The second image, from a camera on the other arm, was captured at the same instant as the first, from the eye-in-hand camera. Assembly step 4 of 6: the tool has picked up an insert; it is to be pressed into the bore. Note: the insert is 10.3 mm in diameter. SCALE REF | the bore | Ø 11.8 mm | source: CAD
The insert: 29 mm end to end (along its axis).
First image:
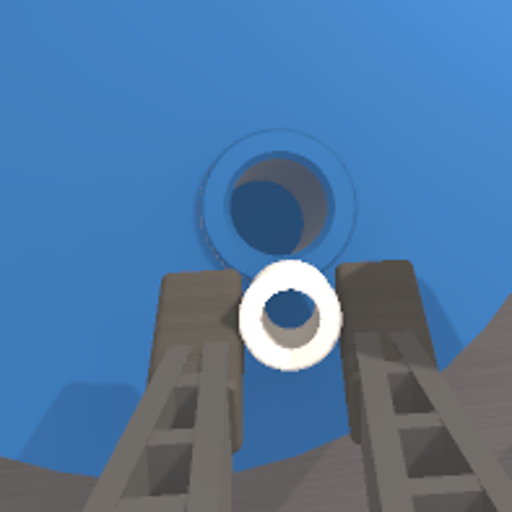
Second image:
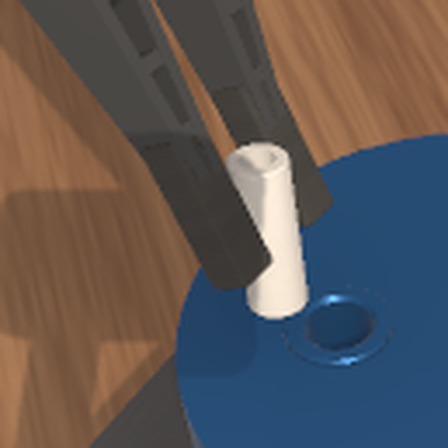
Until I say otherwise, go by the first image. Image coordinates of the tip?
(289, 303)

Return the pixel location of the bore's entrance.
(279, 206)

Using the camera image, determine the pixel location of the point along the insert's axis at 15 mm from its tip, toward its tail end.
(290, 311)

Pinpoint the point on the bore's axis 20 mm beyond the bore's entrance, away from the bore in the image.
(298, 189)

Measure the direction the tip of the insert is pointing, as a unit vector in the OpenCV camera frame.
[-0.07, 0.07, 0.99]

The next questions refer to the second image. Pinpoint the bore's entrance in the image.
(338, 321)

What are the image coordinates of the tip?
(278, 299)

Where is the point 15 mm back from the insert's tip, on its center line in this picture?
(267, 228)

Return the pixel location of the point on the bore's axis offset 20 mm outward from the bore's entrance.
(327, 235)

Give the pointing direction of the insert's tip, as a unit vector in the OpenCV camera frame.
[0.00, 0.76, 0.64]

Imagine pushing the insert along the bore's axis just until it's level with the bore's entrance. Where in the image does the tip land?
(279, 302)

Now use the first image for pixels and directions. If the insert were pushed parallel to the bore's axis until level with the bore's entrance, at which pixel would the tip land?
(288, 303)

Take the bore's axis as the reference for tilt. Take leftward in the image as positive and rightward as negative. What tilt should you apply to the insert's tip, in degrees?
6°

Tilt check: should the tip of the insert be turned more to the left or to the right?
left

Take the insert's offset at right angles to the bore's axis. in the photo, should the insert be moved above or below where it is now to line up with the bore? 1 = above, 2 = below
1

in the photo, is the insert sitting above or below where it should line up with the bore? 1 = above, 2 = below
2

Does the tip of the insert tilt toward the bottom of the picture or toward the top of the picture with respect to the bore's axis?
up

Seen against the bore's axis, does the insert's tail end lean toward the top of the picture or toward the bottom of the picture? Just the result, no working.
down
